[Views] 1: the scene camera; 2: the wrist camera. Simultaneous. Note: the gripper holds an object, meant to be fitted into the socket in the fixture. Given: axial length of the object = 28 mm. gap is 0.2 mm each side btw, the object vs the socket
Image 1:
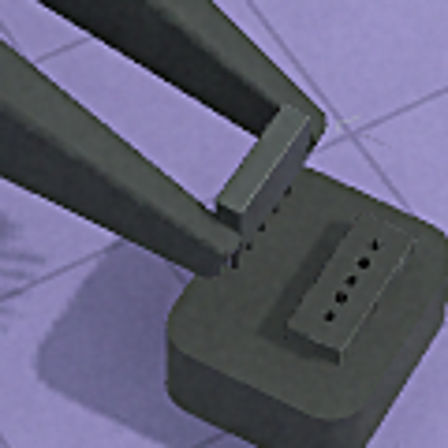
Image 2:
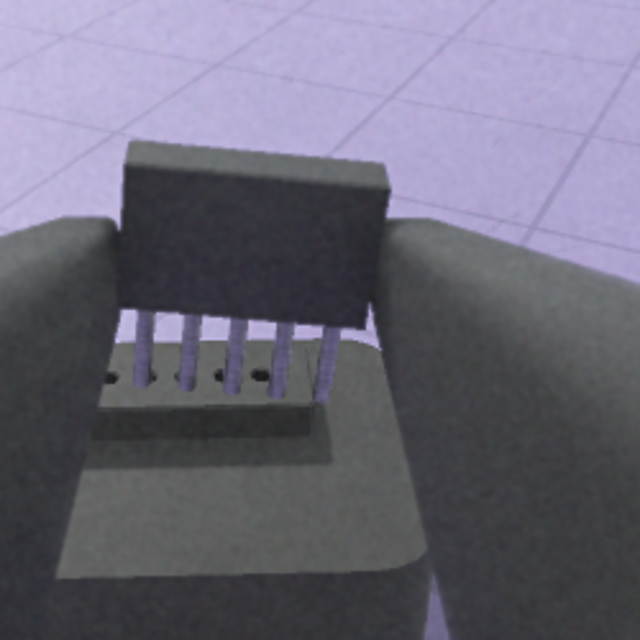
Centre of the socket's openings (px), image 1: x=351, y=279
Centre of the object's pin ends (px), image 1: x=260, y=228
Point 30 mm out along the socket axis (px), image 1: x=361, y=195
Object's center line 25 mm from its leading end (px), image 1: x=262, y=165
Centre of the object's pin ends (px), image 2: x=231, y=390
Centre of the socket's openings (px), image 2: x=185, y=376
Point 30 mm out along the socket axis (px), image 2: x=178, y=173
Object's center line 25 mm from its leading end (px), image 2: x=254, y=190
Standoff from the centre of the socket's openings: 12.1 mm
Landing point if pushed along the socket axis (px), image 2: x=232, y=470
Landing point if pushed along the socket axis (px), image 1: x=258, y=261
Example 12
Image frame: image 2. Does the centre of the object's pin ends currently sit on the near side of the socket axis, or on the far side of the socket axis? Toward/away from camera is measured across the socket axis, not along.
Near side
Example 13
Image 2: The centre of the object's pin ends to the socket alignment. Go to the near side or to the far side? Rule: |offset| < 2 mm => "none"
Far side
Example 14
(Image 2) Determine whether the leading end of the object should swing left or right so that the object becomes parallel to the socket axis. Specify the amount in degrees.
Right, 6 deg
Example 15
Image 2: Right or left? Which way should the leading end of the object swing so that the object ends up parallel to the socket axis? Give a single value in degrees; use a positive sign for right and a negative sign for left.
6
